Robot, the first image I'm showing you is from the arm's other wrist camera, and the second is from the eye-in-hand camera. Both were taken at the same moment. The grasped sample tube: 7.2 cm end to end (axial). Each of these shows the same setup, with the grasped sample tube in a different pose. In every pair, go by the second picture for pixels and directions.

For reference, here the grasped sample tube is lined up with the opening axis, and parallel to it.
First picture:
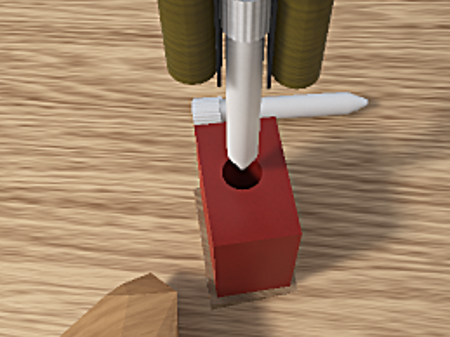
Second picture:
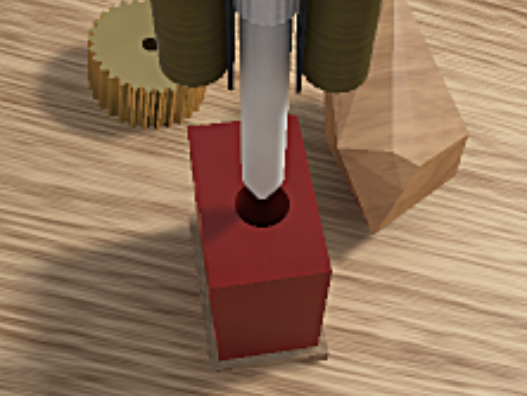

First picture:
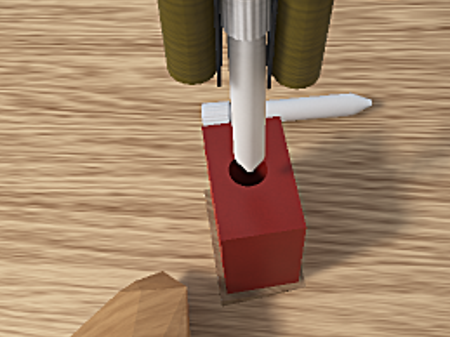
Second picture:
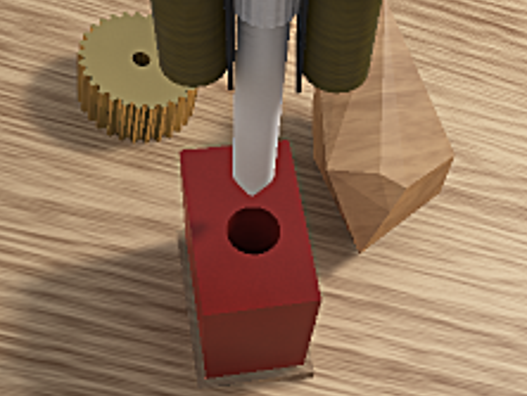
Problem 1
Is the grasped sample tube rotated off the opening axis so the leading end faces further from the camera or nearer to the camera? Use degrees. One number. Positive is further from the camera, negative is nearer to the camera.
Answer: 0.0
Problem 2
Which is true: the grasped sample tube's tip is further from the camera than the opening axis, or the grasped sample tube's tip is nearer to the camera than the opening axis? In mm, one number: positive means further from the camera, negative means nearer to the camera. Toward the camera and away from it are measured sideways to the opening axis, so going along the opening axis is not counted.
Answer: 5.5
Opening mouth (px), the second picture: (253, 230)

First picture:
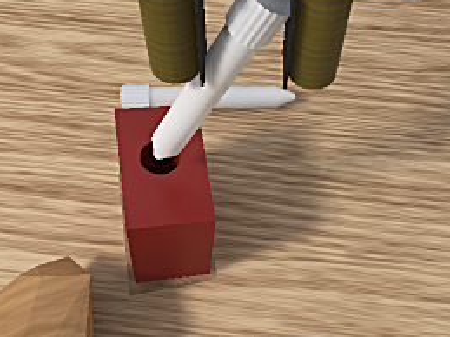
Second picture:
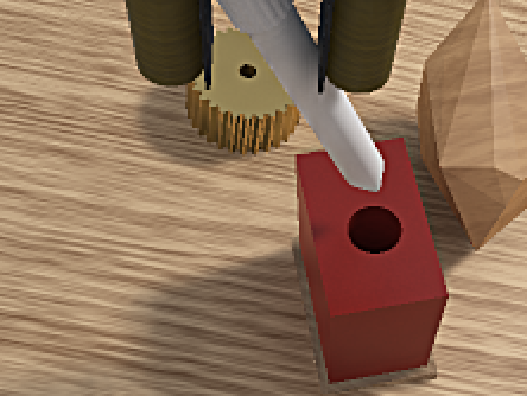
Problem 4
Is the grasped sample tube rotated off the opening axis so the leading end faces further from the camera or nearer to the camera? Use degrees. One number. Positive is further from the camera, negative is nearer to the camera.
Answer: 3.1
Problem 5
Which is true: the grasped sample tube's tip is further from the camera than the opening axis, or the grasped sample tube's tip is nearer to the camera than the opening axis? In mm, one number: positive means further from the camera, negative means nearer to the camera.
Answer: 5.5
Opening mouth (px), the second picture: (374, 229)

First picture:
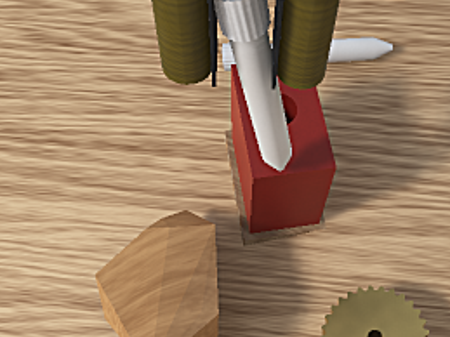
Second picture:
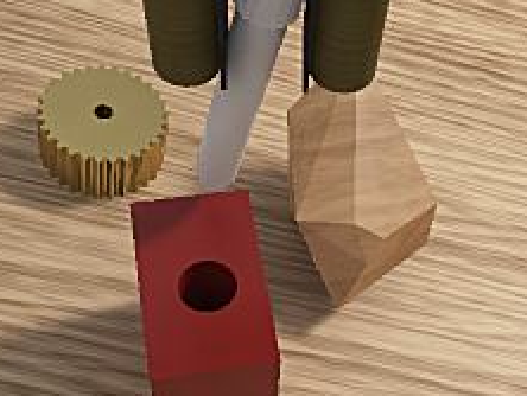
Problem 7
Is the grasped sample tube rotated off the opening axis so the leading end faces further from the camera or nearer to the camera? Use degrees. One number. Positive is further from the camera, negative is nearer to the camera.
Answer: 5.2
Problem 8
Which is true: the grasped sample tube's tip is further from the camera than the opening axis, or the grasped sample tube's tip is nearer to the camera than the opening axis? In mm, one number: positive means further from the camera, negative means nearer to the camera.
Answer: 23.7
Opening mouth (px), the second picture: (207, 286)

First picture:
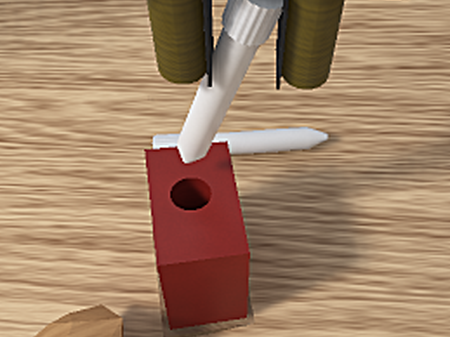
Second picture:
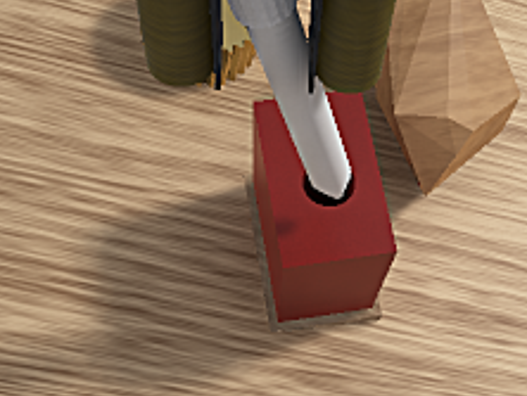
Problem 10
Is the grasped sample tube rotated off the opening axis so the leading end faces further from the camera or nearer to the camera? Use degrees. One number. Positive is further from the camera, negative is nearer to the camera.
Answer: -4.3
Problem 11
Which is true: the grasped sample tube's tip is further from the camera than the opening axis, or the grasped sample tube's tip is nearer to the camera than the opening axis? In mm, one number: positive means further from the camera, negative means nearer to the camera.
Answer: -6.6
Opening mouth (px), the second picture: (328, 182)

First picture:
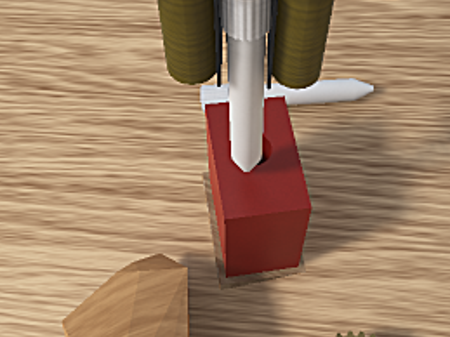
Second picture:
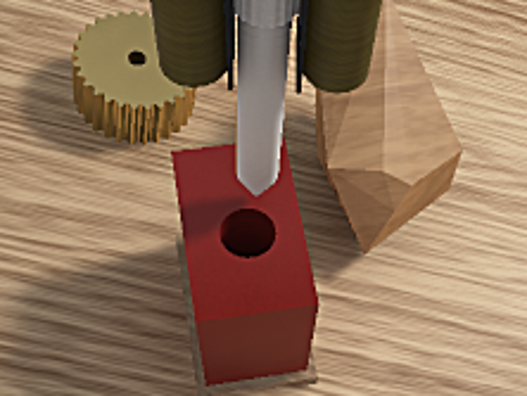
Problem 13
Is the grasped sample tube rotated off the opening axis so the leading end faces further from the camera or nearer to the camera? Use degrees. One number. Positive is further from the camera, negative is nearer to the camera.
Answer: 0.0
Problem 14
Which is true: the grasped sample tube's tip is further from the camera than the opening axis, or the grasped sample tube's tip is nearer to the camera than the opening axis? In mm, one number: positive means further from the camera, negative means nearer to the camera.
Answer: 9.5
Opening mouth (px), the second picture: (247, 232)
